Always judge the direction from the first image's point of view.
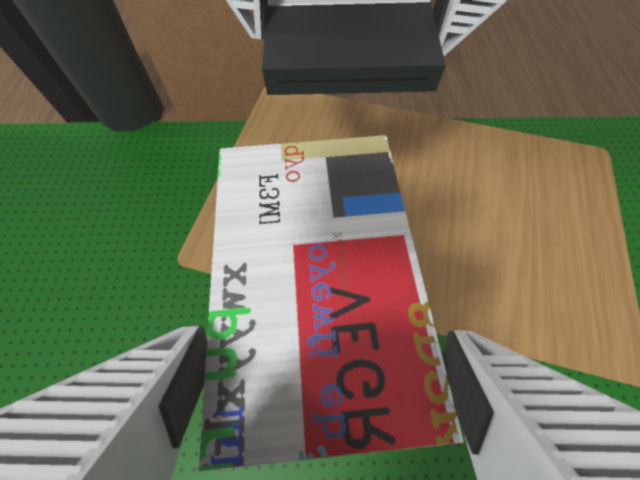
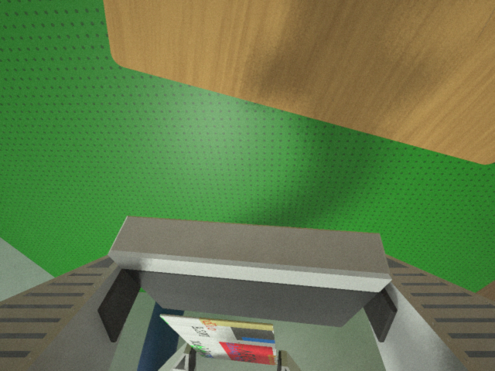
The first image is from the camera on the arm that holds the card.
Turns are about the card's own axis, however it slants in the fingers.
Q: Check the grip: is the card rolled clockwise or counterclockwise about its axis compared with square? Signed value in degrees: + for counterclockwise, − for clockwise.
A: +0.3
